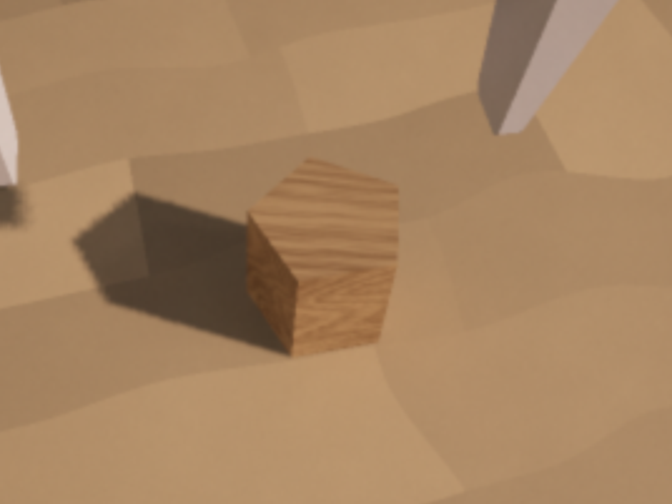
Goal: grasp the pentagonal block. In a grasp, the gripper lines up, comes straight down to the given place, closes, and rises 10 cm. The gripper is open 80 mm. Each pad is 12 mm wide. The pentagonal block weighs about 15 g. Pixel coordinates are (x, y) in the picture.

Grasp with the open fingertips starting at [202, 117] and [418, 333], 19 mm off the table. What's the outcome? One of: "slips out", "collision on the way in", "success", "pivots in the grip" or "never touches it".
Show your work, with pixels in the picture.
Way in: clear.
The fingers overlap it by 14 mm from their tips.
Width at the pads: 33 mm
Once gripped, the pads press on it head-on.
Weight: about 15 g
Center of mass: [324, 261], 3 mm horizontally from the middle of where it's gripped
The pads can hold that.
Answer: success
